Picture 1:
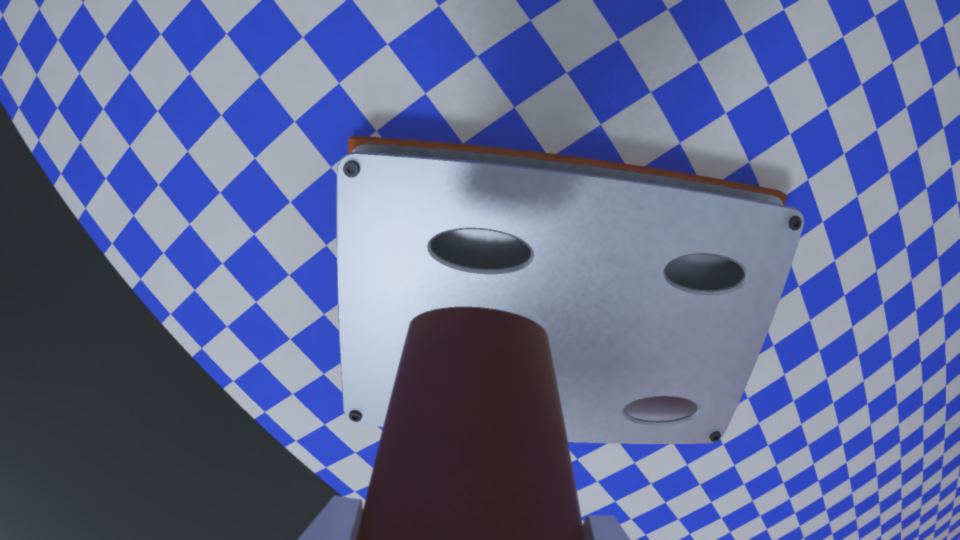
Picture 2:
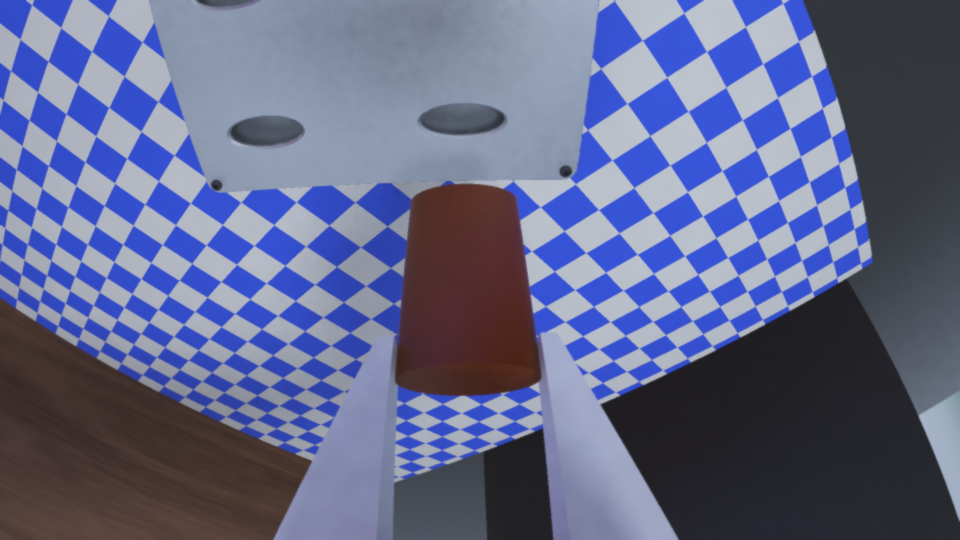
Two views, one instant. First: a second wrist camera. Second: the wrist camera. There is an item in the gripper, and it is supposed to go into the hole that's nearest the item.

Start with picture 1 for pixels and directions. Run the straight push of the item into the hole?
Yes. It's lined up and straight, so push it straight in.

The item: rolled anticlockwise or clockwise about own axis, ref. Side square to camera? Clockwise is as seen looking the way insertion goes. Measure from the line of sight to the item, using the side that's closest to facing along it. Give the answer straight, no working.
clockwise
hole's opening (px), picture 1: (480, 251)
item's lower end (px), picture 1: (478, 333)
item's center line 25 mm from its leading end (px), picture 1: (476, 395)
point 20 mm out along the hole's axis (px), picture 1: (480, 275)
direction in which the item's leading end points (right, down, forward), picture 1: [0.01, -0.41, 0.91]
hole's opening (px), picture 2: (462, 121)
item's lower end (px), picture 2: (464, 201)
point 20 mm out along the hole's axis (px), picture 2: (462, 146)
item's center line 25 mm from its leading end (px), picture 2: (465, 254)
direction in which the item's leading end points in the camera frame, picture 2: [-0.04, -0.72, 0.70]
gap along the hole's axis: 55 mm
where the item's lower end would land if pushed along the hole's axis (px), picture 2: (462, 121)
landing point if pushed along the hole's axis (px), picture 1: (480, 251)
